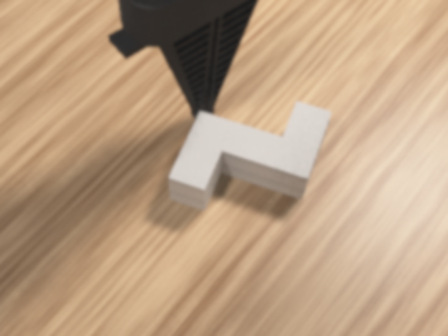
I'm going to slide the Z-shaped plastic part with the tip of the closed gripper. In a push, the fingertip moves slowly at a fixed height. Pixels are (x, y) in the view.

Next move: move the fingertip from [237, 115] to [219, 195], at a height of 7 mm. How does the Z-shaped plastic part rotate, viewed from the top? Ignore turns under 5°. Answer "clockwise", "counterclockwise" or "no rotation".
counterclockwise
